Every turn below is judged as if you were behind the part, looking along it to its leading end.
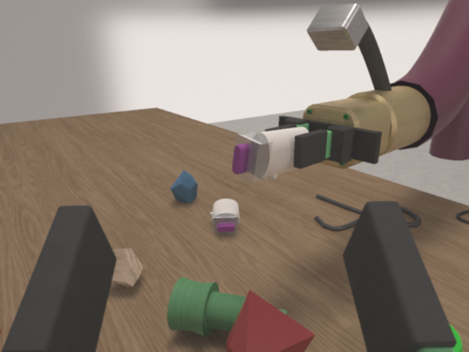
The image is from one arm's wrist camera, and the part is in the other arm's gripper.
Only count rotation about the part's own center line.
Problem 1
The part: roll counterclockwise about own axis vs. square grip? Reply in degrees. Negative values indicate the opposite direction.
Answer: 7.4
